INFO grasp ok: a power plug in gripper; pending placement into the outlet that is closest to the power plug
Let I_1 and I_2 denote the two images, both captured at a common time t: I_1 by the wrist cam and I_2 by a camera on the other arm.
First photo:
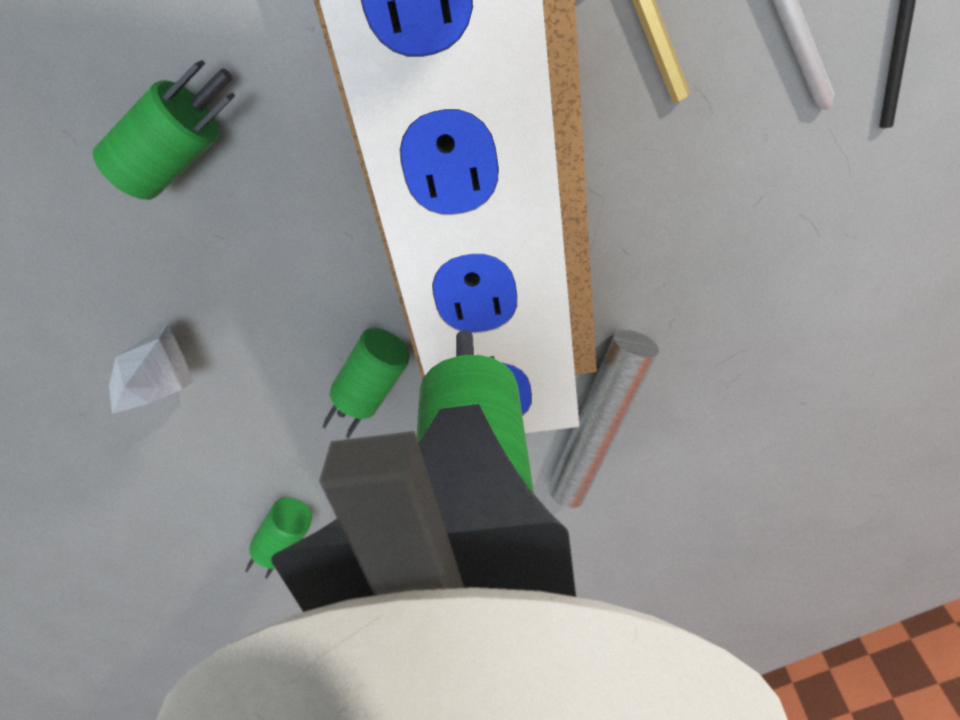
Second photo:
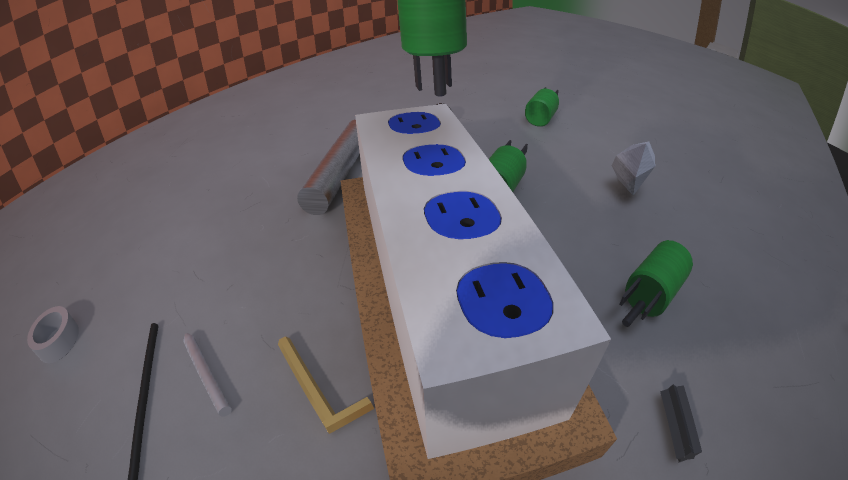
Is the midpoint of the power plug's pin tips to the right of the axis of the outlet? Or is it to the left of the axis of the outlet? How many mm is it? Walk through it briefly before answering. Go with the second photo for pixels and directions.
Tip at (436, 90), outlet at (433, 158)
Gap along the axis ≈ 32.0 mm
Pushed straight in, it lands at (437, 158)
Its miss has a component of 3.9 px to the right
Scale that way ≈ 2.25 px/mm
Offset = 3.9 / 2.25 = 1.7 mm
Answer: 1.7 mm right
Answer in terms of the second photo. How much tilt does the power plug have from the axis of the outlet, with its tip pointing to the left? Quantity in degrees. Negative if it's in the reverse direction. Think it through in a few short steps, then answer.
Tip at (436, 90)
30 mm back along its center line: (432, 19)
If it were straight, that would be at (435, 19)
The difference has a component of 3.3 px to the left
At about 2.63 px/mm, that's 3.3 / 2.63 = 1.3 mm
Its rear end leans asin(1.3 / 30) = 2° that way, so its tip points to the right
Answer: -2
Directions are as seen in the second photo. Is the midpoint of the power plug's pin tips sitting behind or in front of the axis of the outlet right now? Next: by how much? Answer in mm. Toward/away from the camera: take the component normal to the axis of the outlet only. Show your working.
The second photo: tip at (436, 90), outlet at (433, 158)
The first photo: tip at (468, 353), outlet at (475, 295)
Let g be the gap along the axis, d the offset away from the second photo's camera, and s the offset to the right in the second photo
s ≈ 1.8 mm
In the second photo it looks 28.2 mm out along the axis: 0.88 g + 0.48 d = 28.2
In the first photo it looks 16.1 mm out along the axis: 0.5 g + 0.87 d - 0.06 s = 16.1
Solving: g = 31.9 mm, d = 0.3 mm
Answer: 0.3 mm behind
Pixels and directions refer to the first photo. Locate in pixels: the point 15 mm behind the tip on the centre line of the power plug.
(469, 386)
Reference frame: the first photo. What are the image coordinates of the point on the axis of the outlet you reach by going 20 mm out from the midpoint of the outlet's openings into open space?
(474, 329)
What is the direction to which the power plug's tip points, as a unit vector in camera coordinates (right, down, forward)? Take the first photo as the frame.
[-0.04, -0.59, 0.80]
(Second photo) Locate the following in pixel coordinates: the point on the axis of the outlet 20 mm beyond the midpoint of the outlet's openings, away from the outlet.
(433, 117)
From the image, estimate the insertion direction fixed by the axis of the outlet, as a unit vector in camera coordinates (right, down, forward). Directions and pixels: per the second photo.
[0.03, 0.77, 0.64]
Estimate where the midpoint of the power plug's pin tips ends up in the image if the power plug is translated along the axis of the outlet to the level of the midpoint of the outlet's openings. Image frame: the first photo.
(469, 296)
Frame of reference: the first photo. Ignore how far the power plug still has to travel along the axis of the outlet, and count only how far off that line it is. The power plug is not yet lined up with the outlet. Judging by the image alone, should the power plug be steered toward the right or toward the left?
Toward the right
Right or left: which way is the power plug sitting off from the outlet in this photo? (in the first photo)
left
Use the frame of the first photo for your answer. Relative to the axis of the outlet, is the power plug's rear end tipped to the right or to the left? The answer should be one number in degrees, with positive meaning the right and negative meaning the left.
2
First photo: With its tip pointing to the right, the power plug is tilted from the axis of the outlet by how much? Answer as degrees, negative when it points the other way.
-2
